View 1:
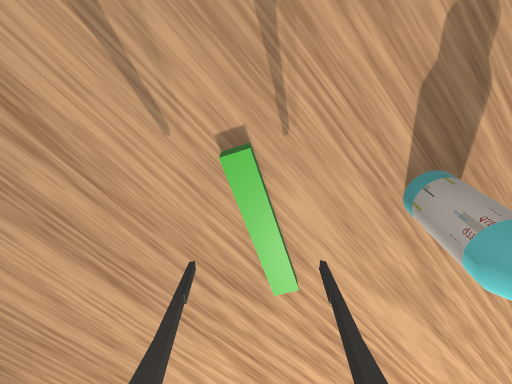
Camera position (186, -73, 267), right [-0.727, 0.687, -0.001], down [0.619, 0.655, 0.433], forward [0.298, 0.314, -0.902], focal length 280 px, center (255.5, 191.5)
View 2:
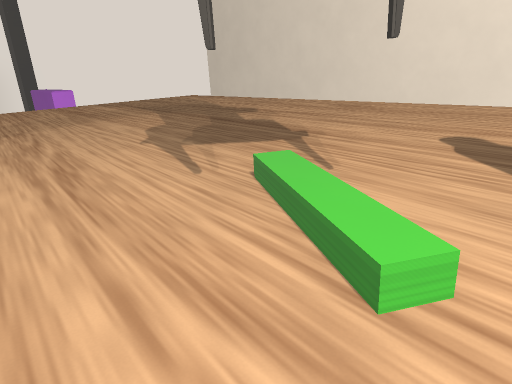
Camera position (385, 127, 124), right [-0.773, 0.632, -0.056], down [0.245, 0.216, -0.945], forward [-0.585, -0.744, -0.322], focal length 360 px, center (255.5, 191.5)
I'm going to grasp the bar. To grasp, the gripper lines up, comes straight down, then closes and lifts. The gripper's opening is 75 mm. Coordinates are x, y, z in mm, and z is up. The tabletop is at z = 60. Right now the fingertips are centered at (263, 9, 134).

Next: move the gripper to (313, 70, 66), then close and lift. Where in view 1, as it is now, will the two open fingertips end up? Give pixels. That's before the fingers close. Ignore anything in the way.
(223, 282) and (302, 282)

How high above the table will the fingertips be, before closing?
6 mm

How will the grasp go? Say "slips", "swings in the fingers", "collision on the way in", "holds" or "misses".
holds

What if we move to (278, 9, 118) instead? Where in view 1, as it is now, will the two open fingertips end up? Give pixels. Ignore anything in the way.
(185, 261) and (296, 261)

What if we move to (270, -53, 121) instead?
(112, 195) and (240, 194)

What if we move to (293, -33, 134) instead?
(108, 251) and (235, 250)

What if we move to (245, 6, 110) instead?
(217, 223) and (331, 223)

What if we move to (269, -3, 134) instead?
(173, 258) and (298, 258)

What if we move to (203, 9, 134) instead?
(268, 205) and (406, 204)
